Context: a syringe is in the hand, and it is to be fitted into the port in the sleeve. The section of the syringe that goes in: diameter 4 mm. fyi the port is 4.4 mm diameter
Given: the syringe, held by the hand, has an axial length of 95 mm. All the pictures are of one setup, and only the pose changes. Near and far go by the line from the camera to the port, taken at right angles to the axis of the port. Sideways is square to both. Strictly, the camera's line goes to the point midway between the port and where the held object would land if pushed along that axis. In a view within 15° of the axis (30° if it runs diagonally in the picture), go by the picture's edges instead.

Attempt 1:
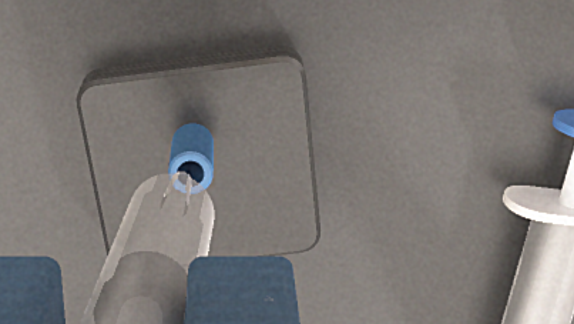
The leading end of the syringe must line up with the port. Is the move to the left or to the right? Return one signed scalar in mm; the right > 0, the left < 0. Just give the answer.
1.3

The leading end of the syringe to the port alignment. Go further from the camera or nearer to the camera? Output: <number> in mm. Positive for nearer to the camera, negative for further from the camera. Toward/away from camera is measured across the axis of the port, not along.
-0.8

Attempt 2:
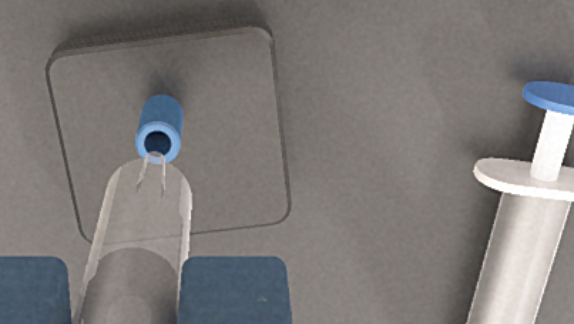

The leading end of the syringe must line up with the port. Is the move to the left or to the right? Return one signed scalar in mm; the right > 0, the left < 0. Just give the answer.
0.0

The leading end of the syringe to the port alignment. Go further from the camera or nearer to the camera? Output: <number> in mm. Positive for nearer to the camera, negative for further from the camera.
0.0

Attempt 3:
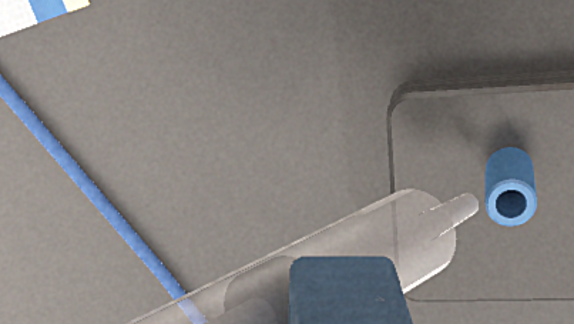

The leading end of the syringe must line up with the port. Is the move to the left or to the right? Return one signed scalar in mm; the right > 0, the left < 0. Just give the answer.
5.9

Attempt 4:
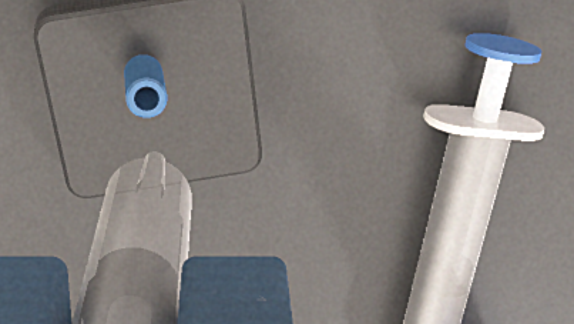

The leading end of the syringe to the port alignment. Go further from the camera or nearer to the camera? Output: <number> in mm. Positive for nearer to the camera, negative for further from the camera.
1.0

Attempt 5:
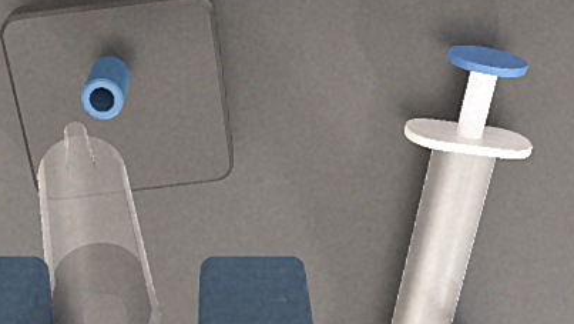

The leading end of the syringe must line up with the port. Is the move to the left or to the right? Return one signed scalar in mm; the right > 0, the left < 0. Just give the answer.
2.3

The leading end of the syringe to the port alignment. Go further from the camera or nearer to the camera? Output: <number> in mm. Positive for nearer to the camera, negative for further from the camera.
-2.1

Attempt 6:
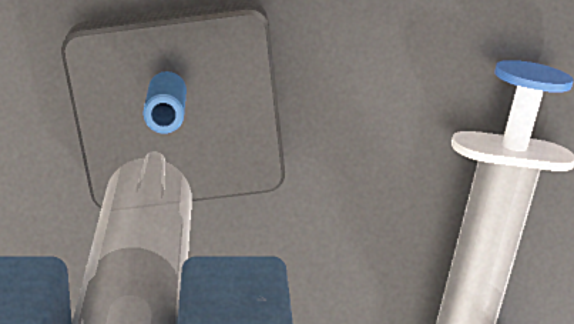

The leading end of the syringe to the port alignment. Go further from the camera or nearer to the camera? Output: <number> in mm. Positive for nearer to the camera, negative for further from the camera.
-1.7

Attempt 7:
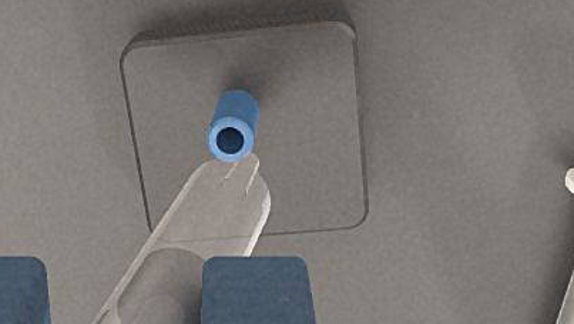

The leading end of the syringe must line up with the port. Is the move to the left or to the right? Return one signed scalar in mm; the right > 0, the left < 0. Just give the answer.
-3.5

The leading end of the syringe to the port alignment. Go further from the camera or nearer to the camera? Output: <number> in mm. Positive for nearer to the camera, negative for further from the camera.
1.5

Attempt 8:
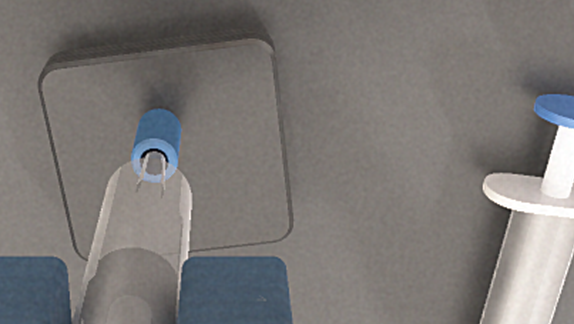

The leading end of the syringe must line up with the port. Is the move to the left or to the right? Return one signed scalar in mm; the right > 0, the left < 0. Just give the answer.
-0.1

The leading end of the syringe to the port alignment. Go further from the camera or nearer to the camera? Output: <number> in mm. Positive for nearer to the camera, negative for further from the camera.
-0.2
